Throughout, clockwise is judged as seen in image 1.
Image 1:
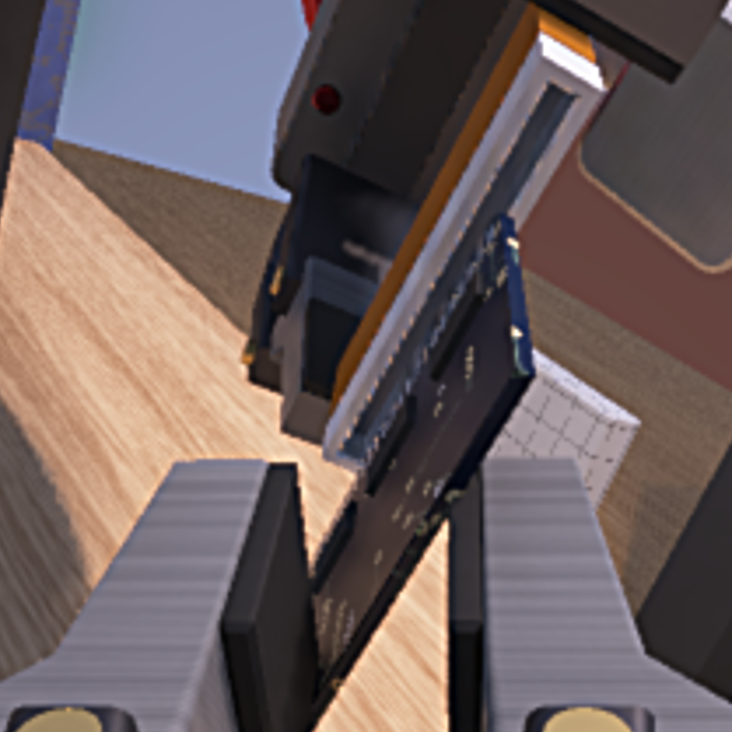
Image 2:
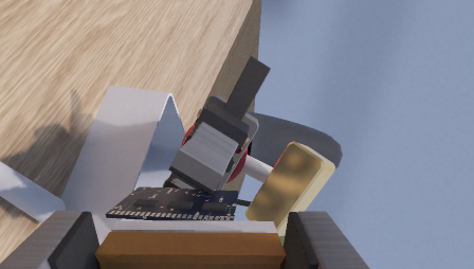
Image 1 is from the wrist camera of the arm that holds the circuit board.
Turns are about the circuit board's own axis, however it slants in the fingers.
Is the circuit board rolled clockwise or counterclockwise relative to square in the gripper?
Clockwise
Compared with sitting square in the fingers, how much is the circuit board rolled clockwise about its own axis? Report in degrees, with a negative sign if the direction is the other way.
29
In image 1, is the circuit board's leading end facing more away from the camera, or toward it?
Away
